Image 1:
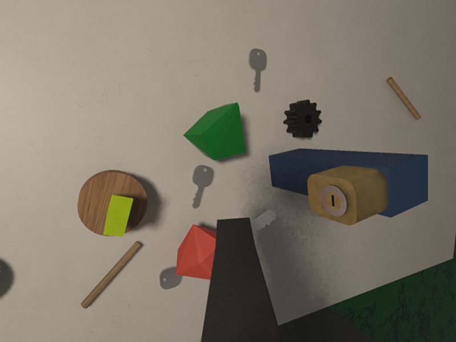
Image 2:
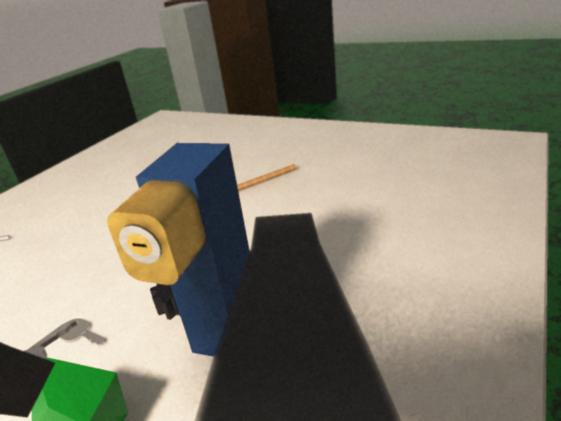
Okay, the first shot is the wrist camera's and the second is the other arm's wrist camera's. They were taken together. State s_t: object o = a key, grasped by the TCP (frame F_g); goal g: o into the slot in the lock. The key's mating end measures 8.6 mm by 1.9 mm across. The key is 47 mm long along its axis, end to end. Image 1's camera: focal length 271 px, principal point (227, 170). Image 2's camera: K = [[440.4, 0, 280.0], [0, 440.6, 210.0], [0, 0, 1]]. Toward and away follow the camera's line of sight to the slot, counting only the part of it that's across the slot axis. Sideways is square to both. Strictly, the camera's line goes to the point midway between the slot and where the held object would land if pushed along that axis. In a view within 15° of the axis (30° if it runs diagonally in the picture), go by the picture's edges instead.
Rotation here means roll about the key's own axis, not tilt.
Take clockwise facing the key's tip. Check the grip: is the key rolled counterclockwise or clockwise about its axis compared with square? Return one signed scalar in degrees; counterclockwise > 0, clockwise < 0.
-28
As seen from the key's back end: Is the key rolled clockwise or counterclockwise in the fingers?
Counterclockwise
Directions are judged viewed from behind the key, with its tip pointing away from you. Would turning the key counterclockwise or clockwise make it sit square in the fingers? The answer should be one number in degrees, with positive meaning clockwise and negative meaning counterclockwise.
28
